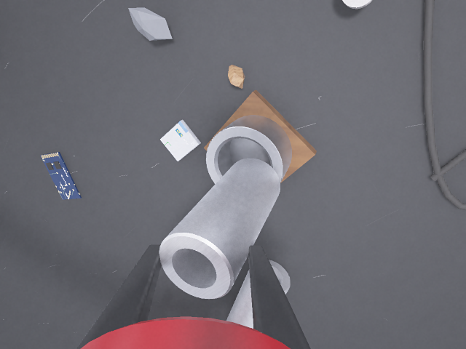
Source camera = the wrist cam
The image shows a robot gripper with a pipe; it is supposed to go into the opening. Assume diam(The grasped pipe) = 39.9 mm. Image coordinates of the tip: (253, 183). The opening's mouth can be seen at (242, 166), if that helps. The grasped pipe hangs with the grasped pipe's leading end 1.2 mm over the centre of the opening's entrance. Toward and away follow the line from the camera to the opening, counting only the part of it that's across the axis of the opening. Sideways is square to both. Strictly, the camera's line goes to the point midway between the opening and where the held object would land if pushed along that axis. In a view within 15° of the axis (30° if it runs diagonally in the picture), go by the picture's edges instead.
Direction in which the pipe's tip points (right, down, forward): [0.37, -0.43, 0.82]
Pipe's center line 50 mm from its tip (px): (227, 220)
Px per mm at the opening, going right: 1.4
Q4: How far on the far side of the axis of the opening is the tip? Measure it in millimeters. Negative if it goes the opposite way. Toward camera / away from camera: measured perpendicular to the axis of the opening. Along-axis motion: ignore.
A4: 5
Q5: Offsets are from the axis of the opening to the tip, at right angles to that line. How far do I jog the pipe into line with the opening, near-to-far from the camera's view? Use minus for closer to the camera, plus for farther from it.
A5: -5 mm
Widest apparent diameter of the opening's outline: 57 px
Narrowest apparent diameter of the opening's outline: 49 px
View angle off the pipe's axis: 32 degrees
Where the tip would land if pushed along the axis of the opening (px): (253, 182)
